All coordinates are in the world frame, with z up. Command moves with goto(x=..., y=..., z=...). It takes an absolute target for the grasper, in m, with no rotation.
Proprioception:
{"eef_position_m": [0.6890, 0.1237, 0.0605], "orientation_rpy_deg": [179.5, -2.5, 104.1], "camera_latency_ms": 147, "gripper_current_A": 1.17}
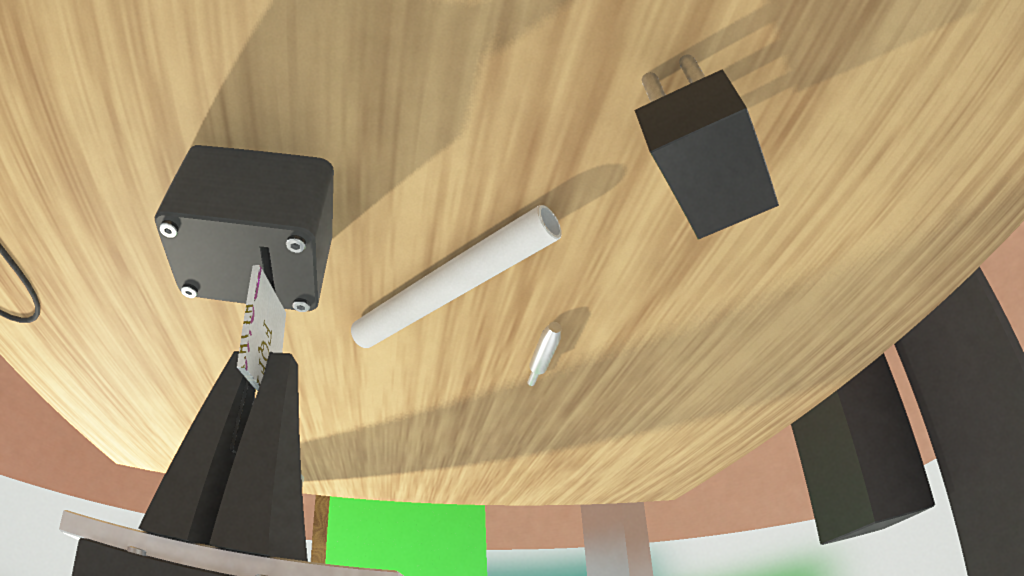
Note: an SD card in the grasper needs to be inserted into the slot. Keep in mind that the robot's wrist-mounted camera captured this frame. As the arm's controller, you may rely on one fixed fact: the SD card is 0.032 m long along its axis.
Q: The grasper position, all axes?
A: [0.6890, 0.1237, 0.0605]
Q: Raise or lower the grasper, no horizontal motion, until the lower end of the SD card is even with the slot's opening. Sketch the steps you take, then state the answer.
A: Now at [0.6890, 0.1237, 0.0605]
Move by [0.0000, 0.0000, -0.0087]
x: 0.6890 + 0.0000 = 0.6890
y: 0.1237 + 0.0000 = 0.1237
z: 0.0605 - 0.0087 = 0.0518
=> goto(x=0.6890, y=0.1237, z=0.0518)
